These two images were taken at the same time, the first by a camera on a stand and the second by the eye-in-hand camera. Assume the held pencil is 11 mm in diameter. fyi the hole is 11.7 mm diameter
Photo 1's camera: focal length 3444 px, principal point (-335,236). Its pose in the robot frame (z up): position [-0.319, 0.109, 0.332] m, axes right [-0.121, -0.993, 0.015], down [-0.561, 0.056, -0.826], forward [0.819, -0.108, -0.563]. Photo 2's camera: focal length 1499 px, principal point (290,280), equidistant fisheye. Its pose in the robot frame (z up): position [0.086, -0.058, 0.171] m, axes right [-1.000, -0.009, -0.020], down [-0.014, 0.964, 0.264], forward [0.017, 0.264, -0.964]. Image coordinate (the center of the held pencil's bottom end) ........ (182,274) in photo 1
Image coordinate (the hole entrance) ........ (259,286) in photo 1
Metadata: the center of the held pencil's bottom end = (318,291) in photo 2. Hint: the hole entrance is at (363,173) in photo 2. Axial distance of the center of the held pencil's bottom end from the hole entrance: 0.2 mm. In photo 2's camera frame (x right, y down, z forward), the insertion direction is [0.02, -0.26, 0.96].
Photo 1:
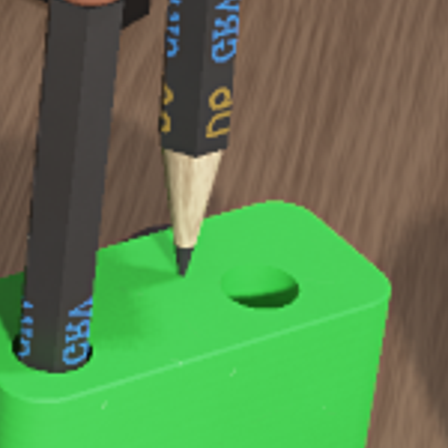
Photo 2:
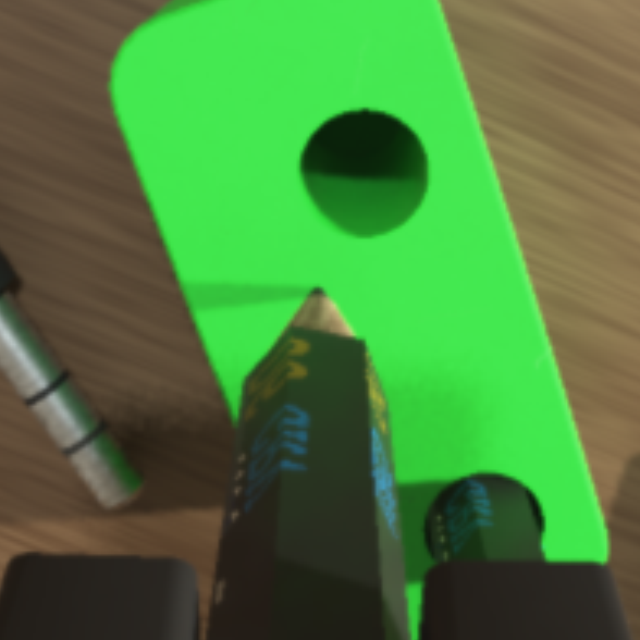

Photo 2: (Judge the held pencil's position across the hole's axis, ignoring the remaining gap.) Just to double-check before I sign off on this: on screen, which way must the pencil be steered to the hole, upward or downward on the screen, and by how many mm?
Upward, 10.7 mm

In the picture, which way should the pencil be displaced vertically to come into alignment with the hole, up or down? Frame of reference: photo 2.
Up
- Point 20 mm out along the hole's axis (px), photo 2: (371,225)

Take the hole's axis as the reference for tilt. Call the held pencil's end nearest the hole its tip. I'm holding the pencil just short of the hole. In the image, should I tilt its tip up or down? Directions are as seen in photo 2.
Down

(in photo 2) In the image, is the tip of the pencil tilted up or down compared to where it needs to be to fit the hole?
up

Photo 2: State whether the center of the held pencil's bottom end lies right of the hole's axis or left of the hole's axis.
Left

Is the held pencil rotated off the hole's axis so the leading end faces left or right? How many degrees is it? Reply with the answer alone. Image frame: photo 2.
Right, 0.2°
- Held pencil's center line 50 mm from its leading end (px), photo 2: (312,554)
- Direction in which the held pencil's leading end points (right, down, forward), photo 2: [0.02, -0.30, 0.95]
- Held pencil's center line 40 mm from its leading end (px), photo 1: (200,43)
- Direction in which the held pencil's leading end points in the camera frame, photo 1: [0.02, 0.83, 0.56]
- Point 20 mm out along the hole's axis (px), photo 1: (275,173)
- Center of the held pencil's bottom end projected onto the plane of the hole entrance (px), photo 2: (318,291)
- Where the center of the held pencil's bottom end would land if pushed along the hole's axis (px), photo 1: (182,275)
